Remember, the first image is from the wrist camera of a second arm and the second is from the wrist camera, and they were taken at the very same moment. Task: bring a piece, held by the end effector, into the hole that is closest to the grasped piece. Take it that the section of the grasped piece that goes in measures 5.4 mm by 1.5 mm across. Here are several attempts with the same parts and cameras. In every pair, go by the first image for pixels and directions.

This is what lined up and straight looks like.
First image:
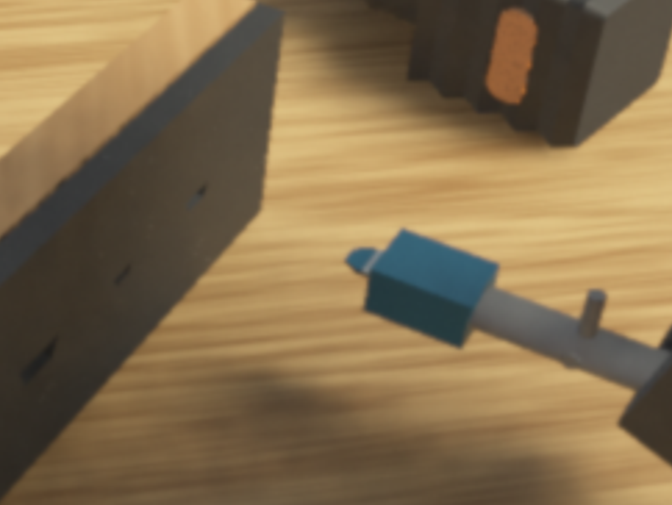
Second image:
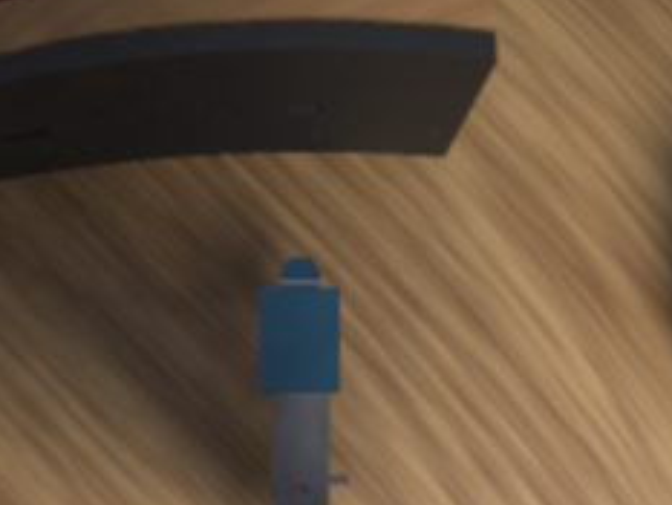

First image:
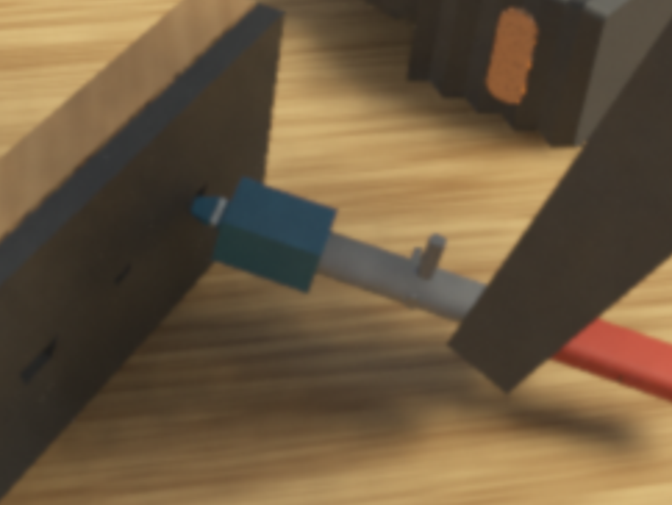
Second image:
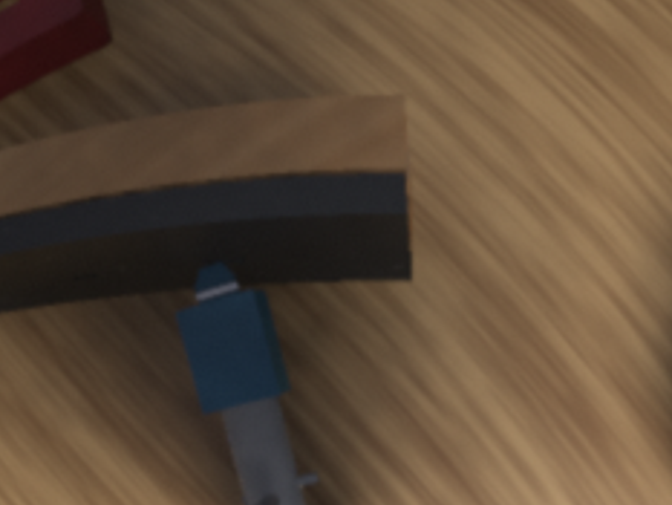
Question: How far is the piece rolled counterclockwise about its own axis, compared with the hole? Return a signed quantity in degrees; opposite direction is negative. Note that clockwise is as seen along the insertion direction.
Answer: 1

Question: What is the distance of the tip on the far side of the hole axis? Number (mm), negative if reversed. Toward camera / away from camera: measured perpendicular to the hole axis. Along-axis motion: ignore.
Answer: -1

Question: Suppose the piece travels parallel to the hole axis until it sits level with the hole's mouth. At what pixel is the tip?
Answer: x=190, y=205
